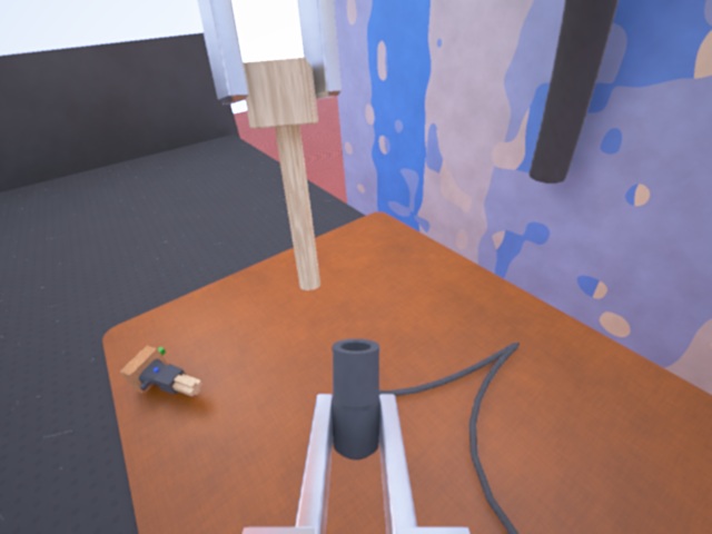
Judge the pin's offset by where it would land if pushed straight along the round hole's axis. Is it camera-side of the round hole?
No.
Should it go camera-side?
Yes.
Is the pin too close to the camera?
No.
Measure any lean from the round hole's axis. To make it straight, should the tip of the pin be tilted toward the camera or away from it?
The tip should be tilted 18.1° toward the camera.
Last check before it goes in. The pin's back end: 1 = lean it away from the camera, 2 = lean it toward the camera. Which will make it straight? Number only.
1
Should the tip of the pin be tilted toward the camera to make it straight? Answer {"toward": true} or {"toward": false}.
{"toward": true}
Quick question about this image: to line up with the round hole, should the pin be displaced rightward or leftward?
It should be displaced rightward.
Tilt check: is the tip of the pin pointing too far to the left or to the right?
right
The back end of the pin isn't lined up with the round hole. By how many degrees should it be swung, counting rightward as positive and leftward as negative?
+5.7°
